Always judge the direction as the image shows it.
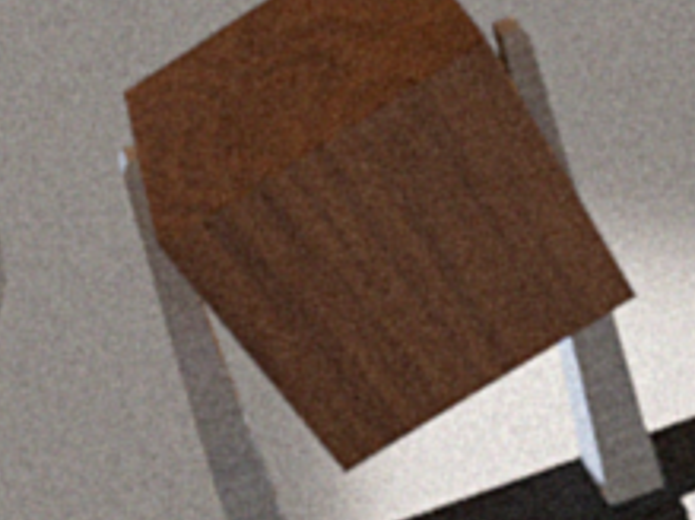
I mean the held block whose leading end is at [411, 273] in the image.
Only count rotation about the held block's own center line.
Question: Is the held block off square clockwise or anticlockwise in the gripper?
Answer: anticlockwise
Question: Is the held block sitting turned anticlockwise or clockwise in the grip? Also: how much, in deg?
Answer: 16° anticlockwise
